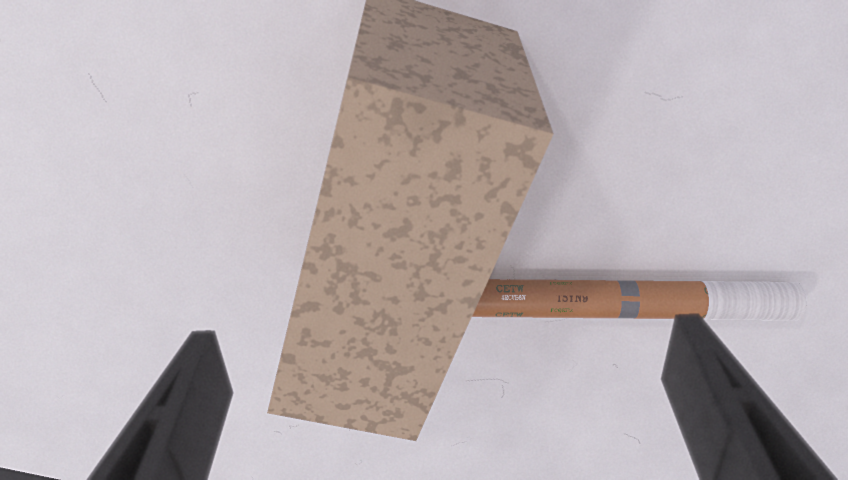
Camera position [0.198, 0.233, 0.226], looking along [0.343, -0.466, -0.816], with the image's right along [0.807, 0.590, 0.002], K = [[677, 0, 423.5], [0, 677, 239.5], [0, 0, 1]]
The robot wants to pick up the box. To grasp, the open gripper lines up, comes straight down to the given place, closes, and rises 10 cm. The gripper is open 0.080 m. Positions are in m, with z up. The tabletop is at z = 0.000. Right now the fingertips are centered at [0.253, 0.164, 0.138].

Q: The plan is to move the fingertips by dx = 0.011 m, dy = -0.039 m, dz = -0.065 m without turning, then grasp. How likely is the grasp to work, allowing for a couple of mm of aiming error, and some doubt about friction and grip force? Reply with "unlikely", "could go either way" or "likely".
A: could go either way
